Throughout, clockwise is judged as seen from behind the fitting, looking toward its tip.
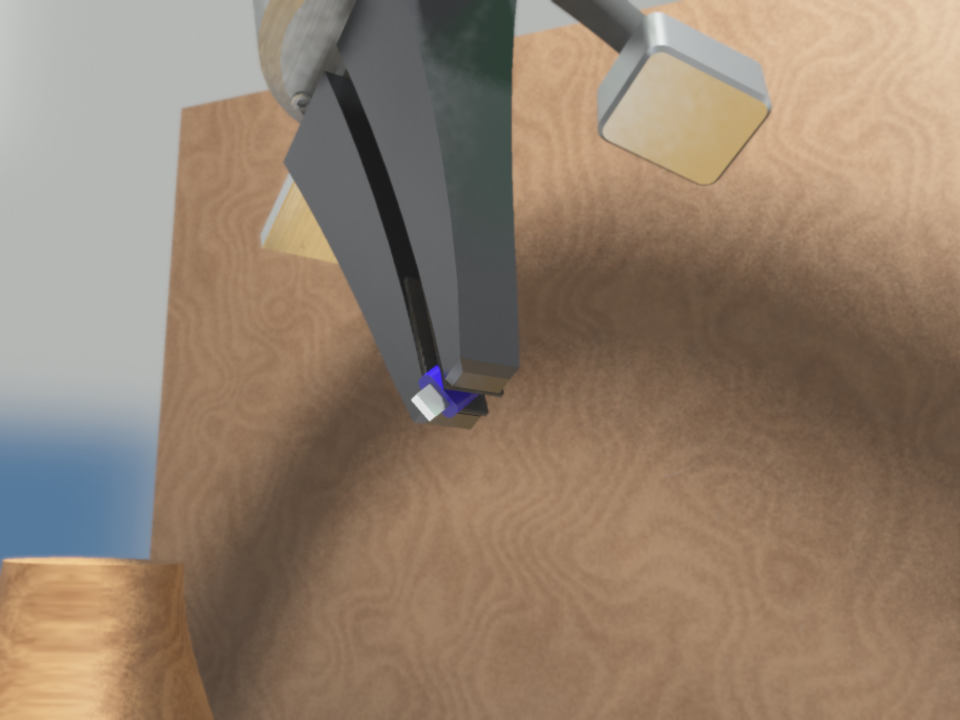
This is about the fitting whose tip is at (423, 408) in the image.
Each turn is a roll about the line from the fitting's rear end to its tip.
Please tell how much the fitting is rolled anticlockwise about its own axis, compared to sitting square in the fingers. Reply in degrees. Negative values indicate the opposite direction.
8
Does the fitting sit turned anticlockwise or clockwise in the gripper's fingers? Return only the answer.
anticlockwise
